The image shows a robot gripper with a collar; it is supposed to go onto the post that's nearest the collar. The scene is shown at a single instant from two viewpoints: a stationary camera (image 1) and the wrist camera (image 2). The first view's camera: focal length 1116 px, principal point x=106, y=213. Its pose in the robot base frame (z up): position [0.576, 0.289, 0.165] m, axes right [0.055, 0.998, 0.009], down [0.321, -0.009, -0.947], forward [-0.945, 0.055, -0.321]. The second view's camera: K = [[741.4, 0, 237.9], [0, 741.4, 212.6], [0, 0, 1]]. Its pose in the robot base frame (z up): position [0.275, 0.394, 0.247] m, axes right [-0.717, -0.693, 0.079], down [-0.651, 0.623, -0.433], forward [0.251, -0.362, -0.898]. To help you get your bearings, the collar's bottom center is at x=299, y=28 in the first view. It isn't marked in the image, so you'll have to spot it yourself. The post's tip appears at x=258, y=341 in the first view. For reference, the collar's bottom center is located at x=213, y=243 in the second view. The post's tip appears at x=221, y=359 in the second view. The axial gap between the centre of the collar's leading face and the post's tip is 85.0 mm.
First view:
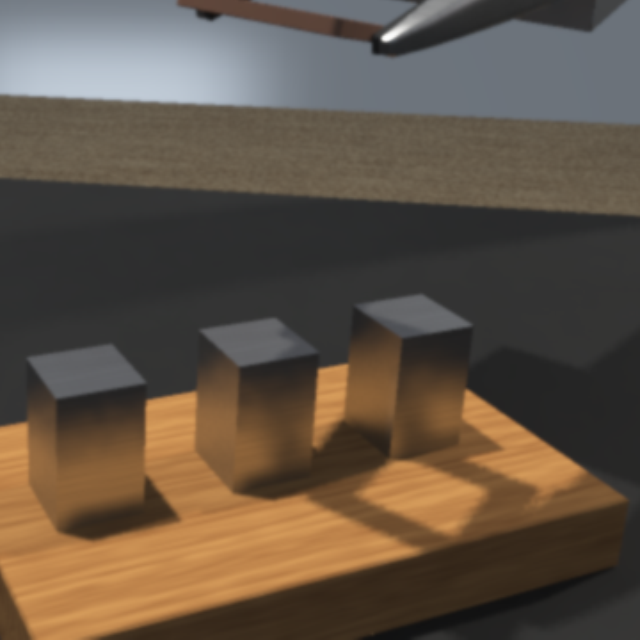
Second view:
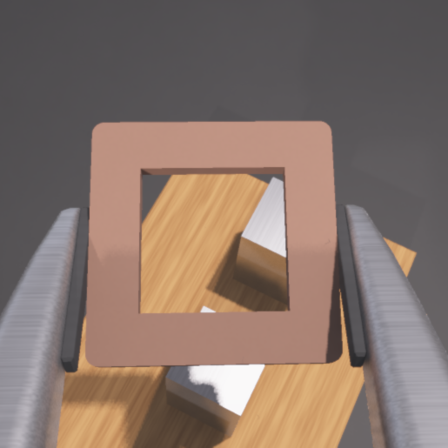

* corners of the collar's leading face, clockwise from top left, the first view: x=172, y=4, x=271, y=20, x=423, y=50, x=336, y=37
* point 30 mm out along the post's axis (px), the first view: x=264, y=236
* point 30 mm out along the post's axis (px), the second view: x=228, y=328
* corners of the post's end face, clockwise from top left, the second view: x=203, y=306, x=275, y=341, x=240, y=415, x=165, y=376
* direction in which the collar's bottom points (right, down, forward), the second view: [-0.03, 0.25, 0.97]
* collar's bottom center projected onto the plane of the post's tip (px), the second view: x=199, y=360
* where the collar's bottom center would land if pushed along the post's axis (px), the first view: x=279, y=347
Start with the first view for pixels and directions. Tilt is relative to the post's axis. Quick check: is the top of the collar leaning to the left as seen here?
No.
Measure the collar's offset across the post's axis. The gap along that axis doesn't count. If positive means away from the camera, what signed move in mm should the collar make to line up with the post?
+3.2 mm
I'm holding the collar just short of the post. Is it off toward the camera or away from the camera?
It's off toward the camera.
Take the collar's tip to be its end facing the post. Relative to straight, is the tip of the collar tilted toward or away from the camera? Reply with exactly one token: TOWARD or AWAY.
TOWARD
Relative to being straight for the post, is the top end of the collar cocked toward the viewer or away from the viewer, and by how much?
Away from the viewer, 8.0°
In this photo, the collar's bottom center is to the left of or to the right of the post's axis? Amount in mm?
right, 5.7 mm
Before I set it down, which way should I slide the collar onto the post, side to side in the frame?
Left
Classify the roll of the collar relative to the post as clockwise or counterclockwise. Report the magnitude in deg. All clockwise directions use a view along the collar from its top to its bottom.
counterclockwise, 27.6°
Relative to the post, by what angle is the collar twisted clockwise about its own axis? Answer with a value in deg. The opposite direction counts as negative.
-27.6
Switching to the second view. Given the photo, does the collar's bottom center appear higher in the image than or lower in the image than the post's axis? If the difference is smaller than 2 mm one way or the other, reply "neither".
neither
